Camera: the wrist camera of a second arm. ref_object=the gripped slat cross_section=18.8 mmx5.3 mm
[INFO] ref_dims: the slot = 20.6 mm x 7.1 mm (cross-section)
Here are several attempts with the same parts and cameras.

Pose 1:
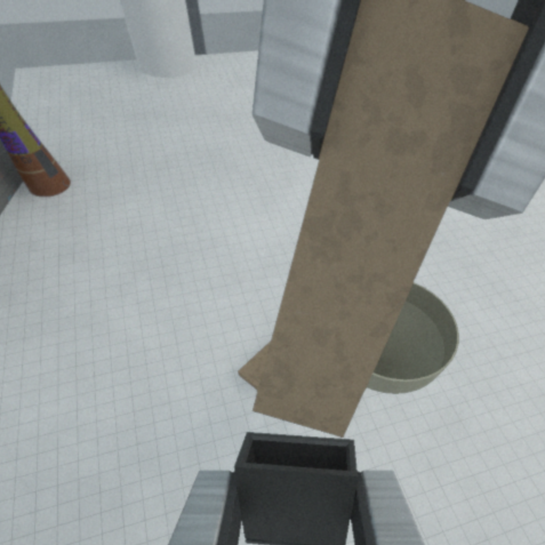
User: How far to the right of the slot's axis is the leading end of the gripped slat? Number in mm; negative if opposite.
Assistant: 0

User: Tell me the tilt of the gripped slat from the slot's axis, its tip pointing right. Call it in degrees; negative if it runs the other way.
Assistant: -16.0

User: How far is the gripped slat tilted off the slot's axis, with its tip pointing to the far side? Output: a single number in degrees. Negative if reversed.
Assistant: -5.9

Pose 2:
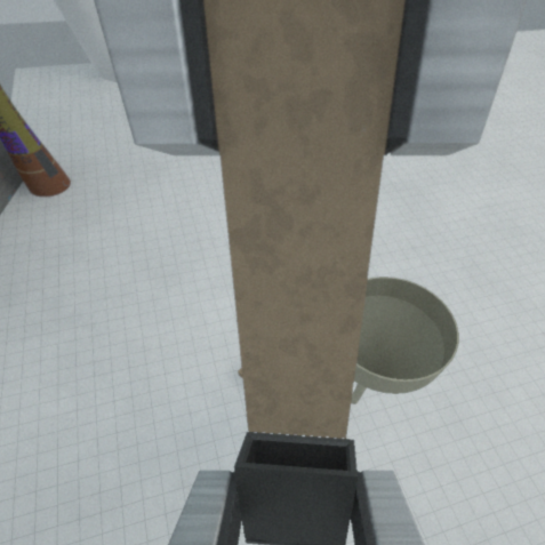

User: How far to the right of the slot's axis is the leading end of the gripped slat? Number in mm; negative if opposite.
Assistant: 0

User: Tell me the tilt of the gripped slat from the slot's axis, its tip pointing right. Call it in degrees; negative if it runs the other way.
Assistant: 0.0

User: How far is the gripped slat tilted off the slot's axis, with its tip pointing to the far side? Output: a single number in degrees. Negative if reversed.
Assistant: 0.0

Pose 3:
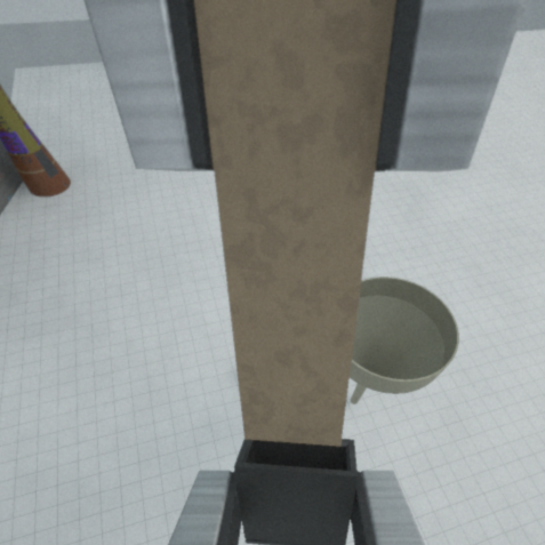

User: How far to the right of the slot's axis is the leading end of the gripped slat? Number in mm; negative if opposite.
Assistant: -1

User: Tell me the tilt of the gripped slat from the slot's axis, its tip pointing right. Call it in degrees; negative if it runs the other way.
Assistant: 0.0

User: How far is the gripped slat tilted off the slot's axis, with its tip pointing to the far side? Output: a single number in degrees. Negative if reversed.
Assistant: 0.4

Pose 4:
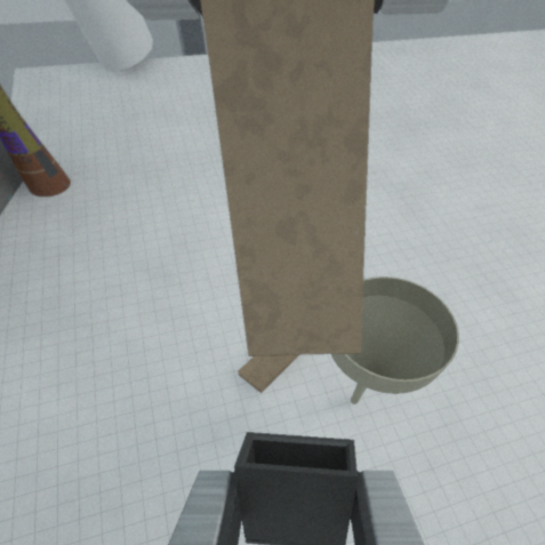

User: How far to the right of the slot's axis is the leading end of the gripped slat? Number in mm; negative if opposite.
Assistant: 1

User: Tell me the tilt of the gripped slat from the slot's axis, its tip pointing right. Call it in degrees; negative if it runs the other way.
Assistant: 4.0

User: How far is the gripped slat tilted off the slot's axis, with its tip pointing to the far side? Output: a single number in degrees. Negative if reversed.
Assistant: -7.5

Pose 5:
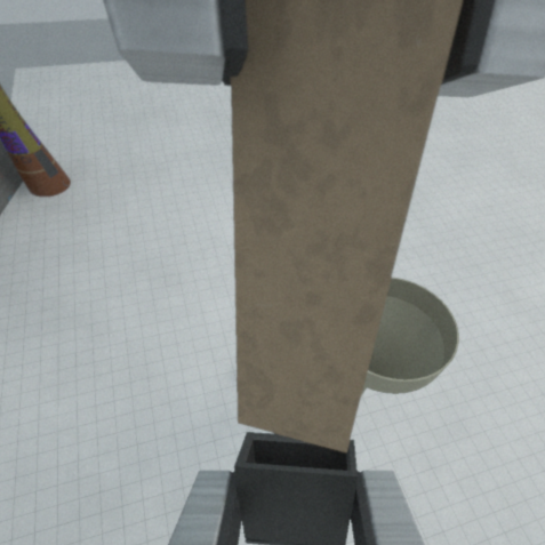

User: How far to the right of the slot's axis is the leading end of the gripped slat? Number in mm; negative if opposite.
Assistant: -1

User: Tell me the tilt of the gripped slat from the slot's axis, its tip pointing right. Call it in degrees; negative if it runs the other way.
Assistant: -4.8

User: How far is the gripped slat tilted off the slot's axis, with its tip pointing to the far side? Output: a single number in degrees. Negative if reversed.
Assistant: 0.4

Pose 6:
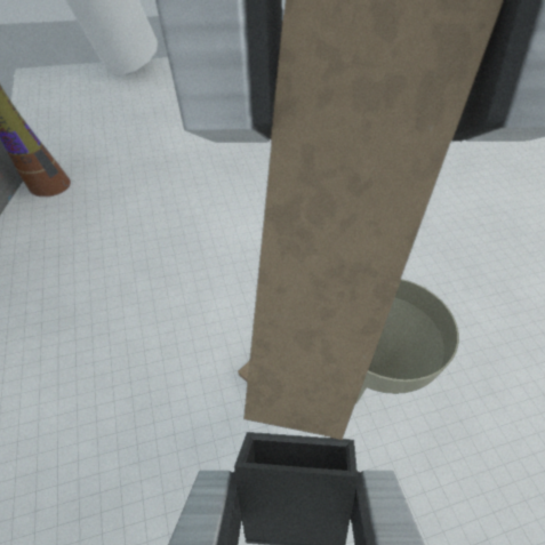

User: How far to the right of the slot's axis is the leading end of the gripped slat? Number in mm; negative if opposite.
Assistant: -1

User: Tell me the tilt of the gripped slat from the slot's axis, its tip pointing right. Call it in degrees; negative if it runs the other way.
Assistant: -9.6

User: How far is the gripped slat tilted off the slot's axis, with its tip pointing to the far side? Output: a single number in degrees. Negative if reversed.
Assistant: 1.8

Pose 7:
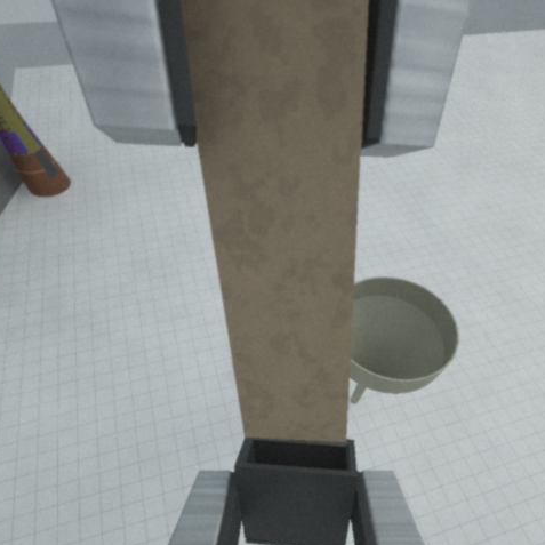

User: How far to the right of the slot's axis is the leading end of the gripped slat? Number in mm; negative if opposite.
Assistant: 0

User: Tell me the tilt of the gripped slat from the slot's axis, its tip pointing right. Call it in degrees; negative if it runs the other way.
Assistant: 3.1

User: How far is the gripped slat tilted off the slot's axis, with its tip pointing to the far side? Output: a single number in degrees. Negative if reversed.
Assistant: -3.6
